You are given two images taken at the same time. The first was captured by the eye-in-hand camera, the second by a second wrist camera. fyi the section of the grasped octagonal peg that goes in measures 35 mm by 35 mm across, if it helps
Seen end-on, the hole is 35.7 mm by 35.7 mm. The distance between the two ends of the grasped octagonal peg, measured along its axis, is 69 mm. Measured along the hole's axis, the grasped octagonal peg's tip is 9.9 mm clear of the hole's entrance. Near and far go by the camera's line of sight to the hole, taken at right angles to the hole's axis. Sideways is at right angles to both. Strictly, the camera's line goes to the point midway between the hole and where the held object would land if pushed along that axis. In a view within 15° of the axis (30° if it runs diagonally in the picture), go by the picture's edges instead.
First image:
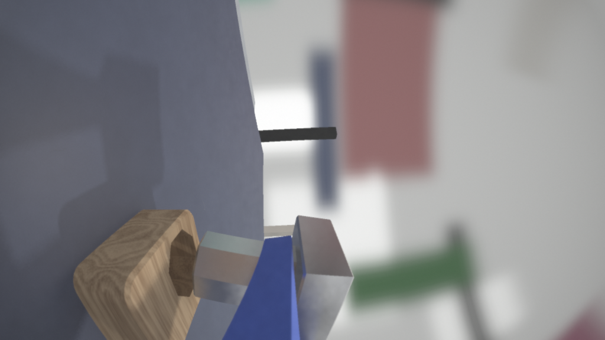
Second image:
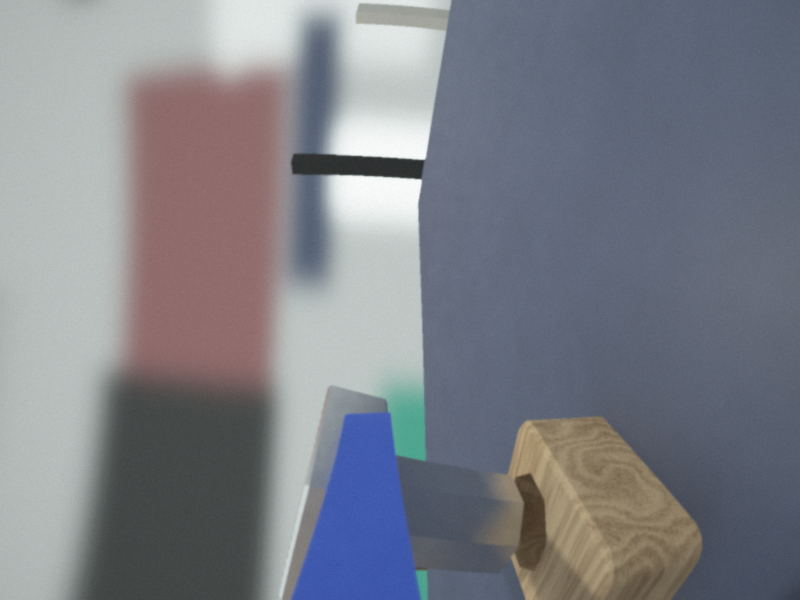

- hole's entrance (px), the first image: [185, 264]
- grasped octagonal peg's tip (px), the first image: [201, 264]
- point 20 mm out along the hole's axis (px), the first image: [219, 265]
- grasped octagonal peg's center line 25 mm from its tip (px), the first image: [247, 273]
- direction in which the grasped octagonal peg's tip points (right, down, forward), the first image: [-0.98, -0.17, -0.12]
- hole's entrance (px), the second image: [525, 522]
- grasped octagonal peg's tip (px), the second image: [499, 524]
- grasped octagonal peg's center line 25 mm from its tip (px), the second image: [433, 516]
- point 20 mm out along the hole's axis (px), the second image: [471, 526]
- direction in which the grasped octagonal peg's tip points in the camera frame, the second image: [0.96, 0.27, 0.12]
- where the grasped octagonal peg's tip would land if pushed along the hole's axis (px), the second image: [525, 522]
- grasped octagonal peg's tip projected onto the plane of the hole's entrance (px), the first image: [185, 263]

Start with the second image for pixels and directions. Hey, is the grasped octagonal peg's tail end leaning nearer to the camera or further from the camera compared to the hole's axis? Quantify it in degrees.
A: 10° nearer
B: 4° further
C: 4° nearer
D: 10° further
A

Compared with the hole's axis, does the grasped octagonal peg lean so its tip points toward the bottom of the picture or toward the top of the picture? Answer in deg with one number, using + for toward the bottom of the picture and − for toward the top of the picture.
9

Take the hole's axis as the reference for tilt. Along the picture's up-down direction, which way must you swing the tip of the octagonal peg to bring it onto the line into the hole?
Upward

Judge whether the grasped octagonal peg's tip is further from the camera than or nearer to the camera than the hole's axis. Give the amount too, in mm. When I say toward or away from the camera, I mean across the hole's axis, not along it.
further, 0.2 mm
